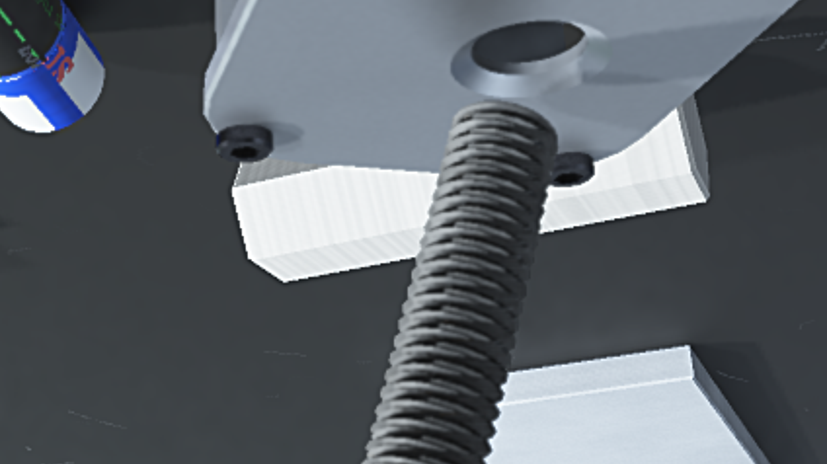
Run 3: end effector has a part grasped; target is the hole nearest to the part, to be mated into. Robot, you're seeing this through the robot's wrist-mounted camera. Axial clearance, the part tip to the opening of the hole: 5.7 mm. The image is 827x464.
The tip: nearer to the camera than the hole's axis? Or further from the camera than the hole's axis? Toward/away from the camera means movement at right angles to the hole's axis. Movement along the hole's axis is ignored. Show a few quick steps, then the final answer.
Tip at [506, 129], hole at [530, 60]
Gap along the axis ≈ 5.7 mm
Pushed straight in, it lands at [500, 74]
Its miss has a component of 9.5 px further from the camera
Scale that way ≈ 5.01 px/mm
Offset = 9.5 / 5.01 = 1.9 mm
So: further
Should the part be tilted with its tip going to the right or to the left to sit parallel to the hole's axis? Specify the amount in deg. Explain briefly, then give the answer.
Tip at [506, 129]
30 mm back along its center line: [432, 435]
If it were straight, that would be at [541, 458]
The difference has a component of 104.3 px to the left
At about 12.34 px/mm, that's 104.3 / 12.34 = 8.5 mm
Its rear end leans asin(8.5 / 30) = 16° that way, so its tip points to the right
So: left, 16 degrees
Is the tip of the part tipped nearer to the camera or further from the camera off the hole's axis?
further
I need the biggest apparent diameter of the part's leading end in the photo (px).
106 px
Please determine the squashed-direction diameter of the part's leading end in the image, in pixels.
56 px
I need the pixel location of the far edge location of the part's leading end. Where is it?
[507, 157]
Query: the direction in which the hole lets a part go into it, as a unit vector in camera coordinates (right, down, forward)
[-0.04, -0.91, 0.41]
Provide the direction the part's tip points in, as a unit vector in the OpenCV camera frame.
[0.27, -0.84, 0.48]
